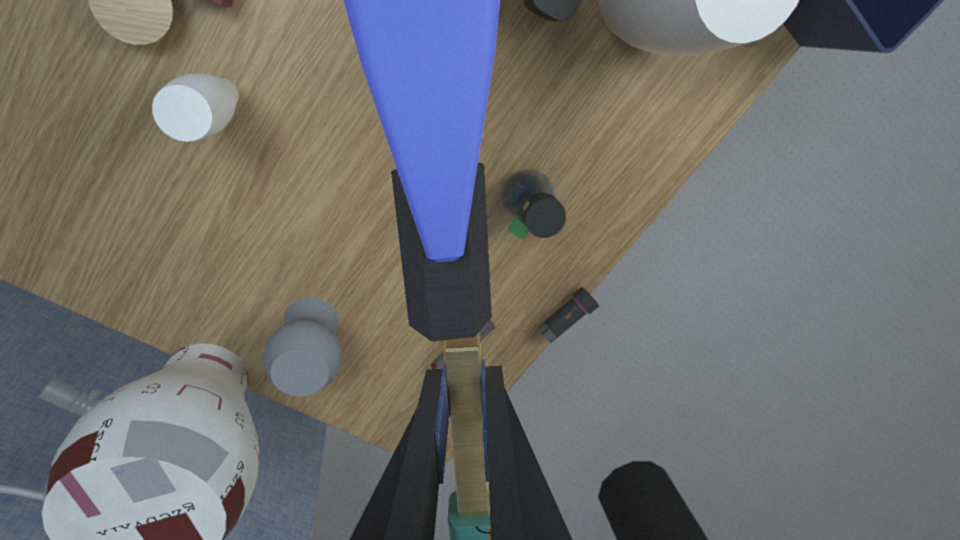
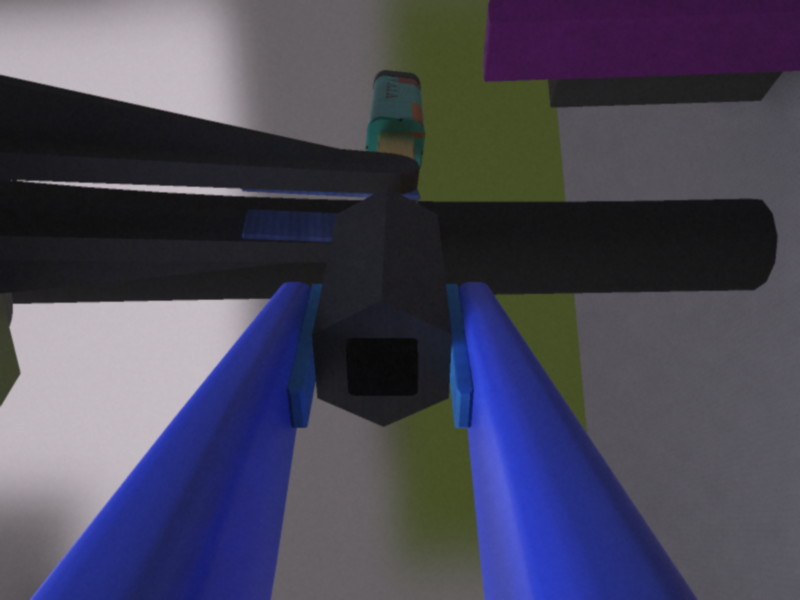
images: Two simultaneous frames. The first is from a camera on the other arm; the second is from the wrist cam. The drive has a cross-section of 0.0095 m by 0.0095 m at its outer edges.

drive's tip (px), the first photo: (461, 339)
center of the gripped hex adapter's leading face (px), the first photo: (450, 322)
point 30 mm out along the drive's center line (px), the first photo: (453, 233)
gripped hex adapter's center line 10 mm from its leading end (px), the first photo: (447, 287)
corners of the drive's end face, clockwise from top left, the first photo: (447, 333), (477, 331), (477, 347), (445, 348)
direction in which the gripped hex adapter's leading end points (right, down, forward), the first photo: [0.05, 0.92, 0.39]
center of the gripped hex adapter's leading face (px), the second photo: (387, 239)
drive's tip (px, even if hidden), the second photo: (392, 238)
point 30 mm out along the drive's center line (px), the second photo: (390, 318)
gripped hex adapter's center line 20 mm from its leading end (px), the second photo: (385, 292)
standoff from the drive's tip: 6 mm
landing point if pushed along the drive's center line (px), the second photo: (388, 226)
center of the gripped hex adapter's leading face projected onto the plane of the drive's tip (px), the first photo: (452, 342)

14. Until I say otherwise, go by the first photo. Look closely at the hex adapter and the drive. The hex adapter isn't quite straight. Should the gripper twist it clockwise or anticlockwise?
clockwise

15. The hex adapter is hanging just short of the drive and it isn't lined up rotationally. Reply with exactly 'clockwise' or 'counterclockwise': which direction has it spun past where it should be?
counterclockwise

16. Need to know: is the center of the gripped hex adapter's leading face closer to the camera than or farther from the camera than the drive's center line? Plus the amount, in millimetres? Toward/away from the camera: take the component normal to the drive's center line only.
1 mm closer

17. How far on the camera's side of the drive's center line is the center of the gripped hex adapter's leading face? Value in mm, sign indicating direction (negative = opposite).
+1

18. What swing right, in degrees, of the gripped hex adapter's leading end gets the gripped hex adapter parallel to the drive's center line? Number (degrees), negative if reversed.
0

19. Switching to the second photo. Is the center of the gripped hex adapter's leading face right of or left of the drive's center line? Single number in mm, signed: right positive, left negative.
-1
